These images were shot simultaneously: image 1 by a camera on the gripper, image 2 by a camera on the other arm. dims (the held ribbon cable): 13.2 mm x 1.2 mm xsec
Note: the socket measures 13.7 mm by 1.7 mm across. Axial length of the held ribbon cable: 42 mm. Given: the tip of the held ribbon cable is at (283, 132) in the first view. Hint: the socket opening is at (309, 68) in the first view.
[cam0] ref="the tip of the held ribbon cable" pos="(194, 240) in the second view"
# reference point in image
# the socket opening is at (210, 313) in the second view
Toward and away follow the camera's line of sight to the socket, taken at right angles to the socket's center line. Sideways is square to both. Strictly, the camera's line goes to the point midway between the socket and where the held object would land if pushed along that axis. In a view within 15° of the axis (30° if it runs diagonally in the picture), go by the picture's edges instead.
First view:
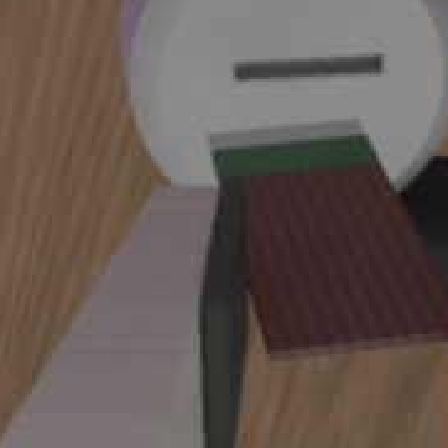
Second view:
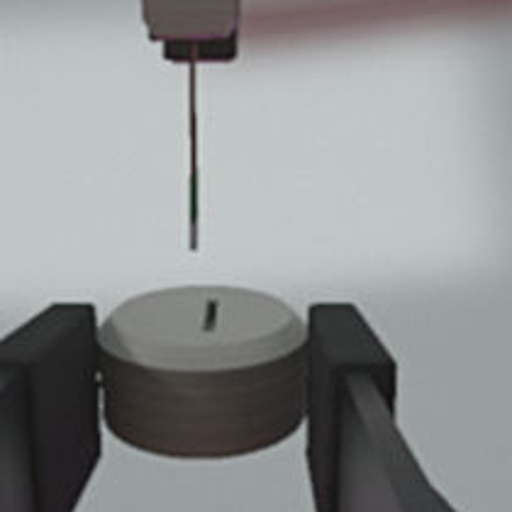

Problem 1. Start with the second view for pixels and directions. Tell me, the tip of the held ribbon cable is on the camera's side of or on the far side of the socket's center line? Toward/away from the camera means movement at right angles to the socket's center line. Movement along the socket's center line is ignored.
Far side
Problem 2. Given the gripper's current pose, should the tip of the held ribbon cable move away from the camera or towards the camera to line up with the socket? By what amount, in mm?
Towards, 4.1 mm
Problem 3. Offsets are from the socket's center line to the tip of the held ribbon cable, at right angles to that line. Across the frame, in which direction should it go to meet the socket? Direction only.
right
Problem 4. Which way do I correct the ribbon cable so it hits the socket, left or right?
right
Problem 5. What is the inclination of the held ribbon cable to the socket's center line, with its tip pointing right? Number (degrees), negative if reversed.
0
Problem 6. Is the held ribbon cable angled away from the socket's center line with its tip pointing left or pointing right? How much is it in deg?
0°
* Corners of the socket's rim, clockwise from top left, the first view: (234, 63), (382, 55), (382, 73), (235, 81)
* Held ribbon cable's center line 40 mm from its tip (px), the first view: (364, 330)
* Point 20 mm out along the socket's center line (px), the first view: (349, 141)
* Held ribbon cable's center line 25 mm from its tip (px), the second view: (193, 70)
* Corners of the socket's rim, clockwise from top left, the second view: (207, 298), (218, 298), (214, 330), (202, 330)
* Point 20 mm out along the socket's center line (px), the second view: (208, 179)
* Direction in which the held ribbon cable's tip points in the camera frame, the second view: [0.00, 0.96, 0.27]
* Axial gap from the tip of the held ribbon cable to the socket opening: 10.1 mm
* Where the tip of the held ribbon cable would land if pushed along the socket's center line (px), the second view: (196, 304)
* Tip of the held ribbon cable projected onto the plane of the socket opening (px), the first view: (266, 96)
